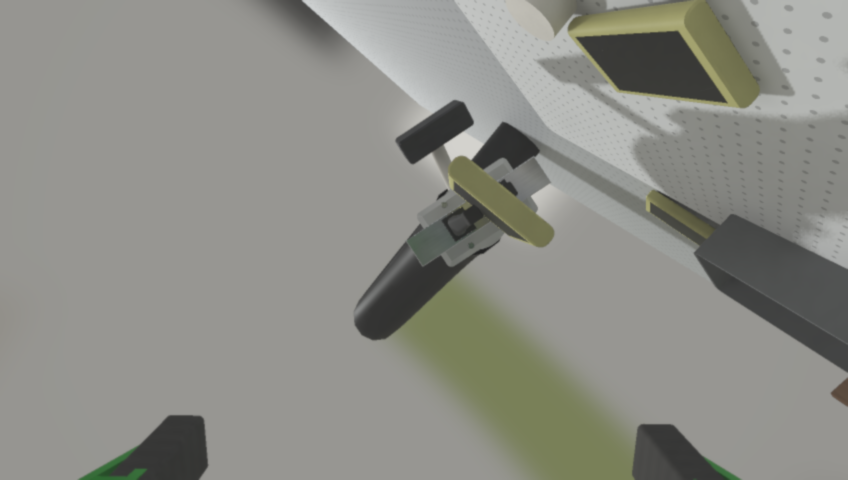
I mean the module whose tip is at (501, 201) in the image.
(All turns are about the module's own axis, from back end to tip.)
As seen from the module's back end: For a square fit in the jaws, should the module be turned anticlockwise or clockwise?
Anticlockwise
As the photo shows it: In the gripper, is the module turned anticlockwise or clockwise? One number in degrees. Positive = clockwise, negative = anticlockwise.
-17
